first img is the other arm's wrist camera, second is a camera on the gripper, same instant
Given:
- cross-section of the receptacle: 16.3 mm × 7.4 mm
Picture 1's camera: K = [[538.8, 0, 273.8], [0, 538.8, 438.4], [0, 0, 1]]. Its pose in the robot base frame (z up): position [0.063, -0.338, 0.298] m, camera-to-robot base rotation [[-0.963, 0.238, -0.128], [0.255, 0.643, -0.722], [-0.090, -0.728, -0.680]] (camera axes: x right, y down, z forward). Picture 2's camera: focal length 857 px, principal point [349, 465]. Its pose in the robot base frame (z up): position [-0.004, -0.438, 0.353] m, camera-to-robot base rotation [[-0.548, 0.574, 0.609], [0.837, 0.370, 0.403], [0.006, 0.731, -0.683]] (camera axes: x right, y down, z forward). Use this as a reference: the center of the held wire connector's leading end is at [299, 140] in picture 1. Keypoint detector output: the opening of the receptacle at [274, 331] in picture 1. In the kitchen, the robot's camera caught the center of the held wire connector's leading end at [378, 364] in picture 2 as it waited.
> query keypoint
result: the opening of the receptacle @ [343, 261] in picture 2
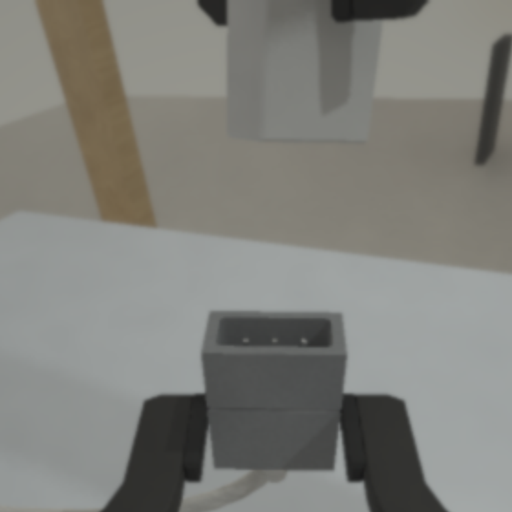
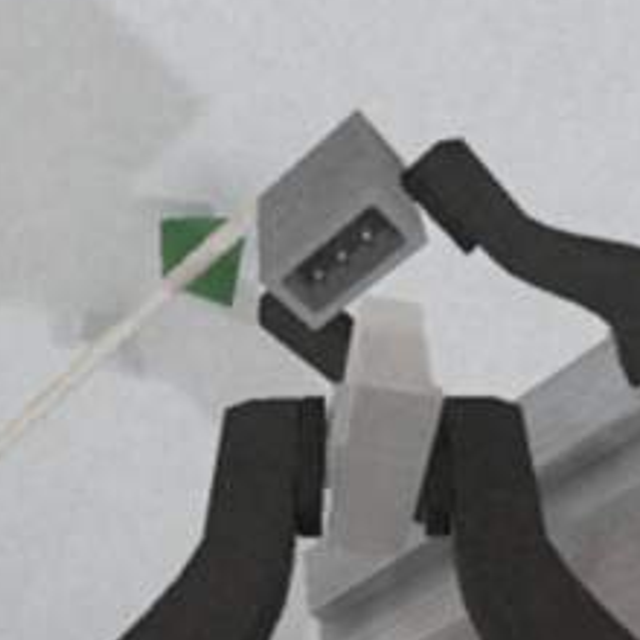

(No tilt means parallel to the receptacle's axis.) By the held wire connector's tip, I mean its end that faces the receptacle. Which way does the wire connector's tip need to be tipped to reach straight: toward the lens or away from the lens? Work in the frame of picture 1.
Away from the lens, by 12°.

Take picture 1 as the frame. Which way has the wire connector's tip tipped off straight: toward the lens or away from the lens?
Toward the lens, by 12°.

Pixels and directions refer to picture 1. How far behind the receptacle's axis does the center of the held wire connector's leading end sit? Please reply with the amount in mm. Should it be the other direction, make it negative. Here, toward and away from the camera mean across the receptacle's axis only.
0.3

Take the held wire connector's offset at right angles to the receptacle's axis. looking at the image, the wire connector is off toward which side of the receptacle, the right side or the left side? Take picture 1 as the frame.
the right side

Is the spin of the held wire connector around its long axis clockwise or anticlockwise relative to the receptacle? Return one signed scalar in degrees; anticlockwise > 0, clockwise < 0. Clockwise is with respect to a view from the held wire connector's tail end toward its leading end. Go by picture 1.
39

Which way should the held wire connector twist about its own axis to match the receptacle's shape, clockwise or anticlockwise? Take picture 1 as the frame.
clockwise

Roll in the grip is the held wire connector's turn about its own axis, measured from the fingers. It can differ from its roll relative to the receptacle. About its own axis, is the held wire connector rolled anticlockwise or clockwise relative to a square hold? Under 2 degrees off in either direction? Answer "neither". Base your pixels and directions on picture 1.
clockwise

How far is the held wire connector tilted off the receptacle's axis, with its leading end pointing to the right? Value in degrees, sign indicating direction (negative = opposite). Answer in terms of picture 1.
-3

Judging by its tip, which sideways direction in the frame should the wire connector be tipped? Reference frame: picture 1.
Right
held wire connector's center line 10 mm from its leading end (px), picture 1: [307, 27]
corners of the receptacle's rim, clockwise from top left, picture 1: [220, 317], [330, 318], [333, 347], [215, 345]
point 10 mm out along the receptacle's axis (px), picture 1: [275, 265]
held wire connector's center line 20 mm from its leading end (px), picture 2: [380, 466]
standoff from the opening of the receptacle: 24.7 mm
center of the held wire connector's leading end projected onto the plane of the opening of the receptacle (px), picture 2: [357, 247]
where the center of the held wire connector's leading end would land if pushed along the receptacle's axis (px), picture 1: [293, 330]
